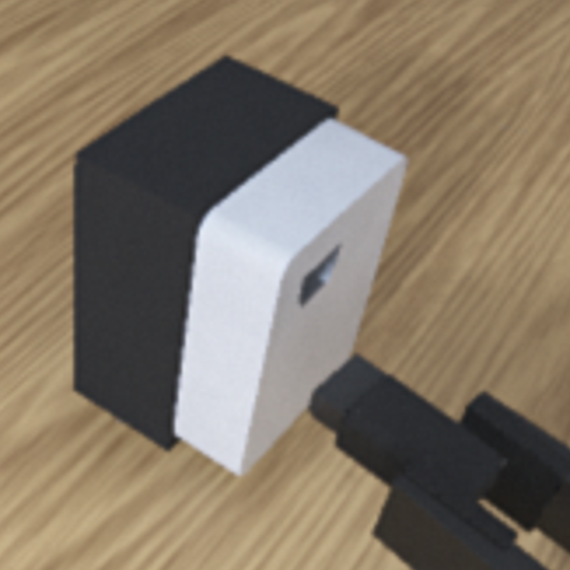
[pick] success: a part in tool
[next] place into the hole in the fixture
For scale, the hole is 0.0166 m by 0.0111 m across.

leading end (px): [330, 386]
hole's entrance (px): [318, 277]
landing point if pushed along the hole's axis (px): [264, 346]
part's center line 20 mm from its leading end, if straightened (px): [408, 436]
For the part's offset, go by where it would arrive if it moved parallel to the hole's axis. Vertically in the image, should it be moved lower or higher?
Higher
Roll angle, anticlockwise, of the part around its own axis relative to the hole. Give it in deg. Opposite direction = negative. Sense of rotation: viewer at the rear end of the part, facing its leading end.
0
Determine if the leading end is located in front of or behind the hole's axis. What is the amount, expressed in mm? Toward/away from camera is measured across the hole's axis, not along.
Unclear from this view: probably between 14.0 mm in front and 3.0 mm in front. I'd look again from closer, or from another side.
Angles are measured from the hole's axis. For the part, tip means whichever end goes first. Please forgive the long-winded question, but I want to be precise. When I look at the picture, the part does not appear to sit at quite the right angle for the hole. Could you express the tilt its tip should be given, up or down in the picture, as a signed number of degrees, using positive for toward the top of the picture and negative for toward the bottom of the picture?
-3°
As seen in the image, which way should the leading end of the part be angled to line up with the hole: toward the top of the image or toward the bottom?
bottom
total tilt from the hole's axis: 5 degrees
